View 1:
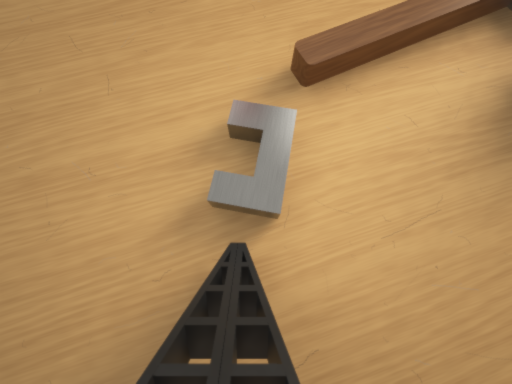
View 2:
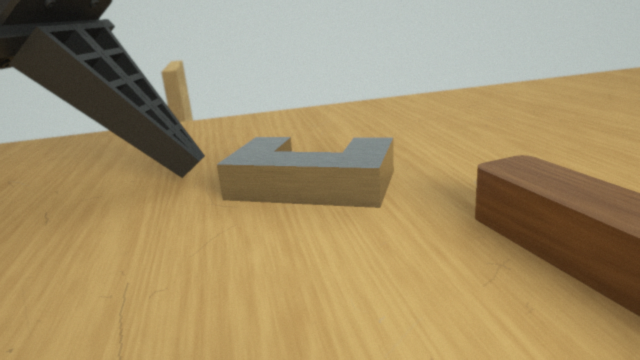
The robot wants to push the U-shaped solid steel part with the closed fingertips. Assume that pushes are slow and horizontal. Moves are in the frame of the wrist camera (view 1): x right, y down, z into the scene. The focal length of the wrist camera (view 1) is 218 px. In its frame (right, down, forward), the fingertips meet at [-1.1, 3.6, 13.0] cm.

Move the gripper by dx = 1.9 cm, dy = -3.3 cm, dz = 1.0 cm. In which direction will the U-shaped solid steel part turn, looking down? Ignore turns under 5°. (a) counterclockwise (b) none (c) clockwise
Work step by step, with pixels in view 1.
The push goes from [238, 252] to [269, 196].
In view 1, it goes mostly up.
The center of mass is at [259, 158].
The push's line passes right of the center of mass.
Pushing up, right of the center of mass, turns it counterclockwise.
Answer: a
